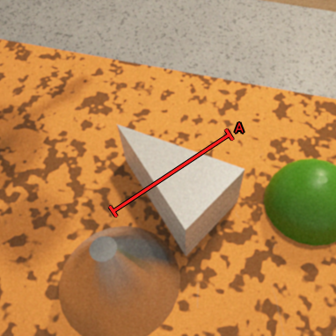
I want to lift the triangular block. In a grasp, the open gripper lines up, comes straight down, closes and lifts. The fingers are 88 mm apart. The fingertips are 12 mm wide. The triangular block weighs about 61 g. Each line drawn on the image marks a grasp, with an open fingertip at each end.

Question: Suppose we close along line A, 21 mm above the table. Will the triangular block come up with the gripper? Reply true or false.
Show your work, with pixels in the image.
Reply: Open fingertips: (113, 211) and (229, 134)
Way in: clear.
The fingers overlap it by 15 mm from their tips.
Width at the pads: 28 mm
Once gripped, the pads press on it about 20° from head-on.
Weight: about 61 g
Center of mass: (180, 188), 10 mm horizontally from the middle of where it's gripped
The pads can hold that.
Answer: true
